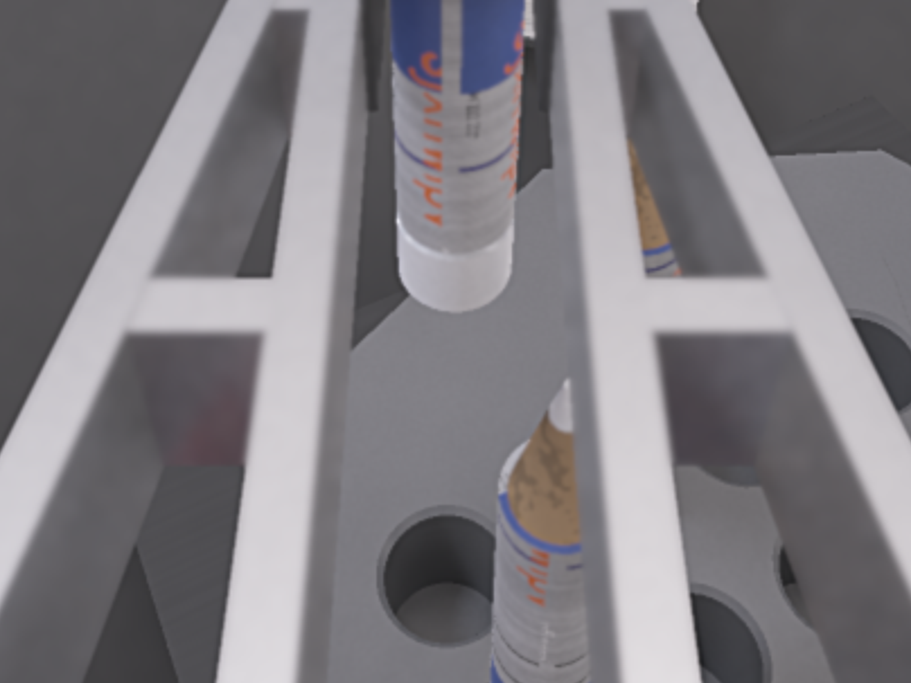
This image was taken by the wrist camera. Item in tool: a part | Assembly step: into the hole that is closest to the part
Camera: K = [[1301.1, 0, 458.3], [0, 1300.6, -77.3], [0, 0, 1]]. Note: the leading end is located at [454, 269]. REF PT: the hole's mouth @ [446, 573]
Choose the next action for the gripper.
It's lined up and straight, so guide it straight in.
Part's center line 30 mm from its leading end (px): [456, 69]
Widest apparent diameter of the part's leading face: 93 px
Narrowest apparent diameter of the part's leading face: 76 px
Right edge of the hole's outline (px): [510, 573]
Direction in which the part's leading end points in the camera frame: [-0.01, 0.78, 0.62]
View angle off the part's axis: 37°

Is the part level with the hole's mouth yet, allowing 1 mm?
No
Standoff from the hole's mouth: 69.2 mm
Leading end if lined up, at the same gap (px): [445, 268]
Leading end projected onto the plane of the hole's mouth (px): [454, 574]
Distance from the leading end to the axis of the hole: 1.0 mm
